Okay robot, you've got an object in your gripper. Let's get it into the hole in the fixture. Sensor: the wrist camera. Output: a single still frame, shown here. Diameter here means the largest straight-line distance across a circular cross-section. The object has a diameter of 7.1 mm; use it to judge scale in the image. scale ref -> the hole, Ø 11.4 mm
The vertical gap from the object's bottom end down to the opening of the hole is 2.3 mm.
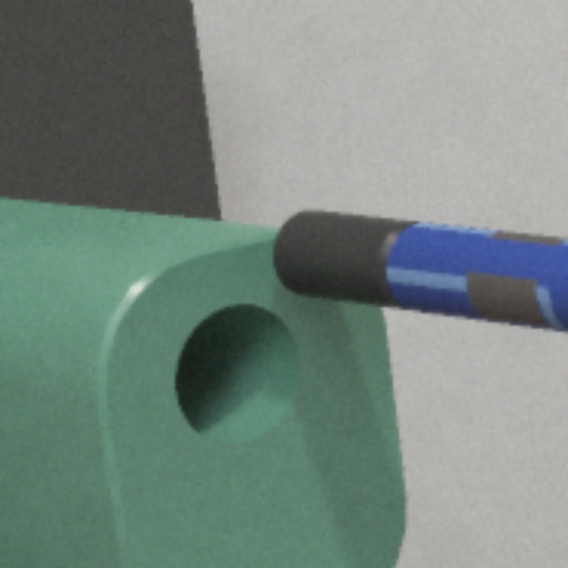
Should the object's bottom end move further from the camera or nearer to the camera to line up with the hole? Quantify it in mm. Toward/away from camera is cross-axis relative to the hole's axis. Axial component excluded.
Nearer, 2.0 mm
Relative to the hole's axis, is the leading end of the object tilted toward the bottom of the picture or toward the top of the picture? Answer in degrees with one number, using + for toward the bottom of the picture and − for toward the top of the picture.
-1
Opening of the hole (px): [239, 374]
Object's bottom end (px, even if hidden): [301, 251]
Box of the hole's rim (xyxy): [175, 304, 299, 443]
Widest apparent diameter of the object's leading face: 62 px
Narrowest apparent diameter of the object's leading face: 53 px
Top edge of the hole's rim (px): [250, 304]
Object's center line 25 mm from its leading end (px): [532, 280]
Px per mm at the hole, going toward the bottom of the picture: 12.5
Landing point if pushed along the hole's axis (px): [281, 249]
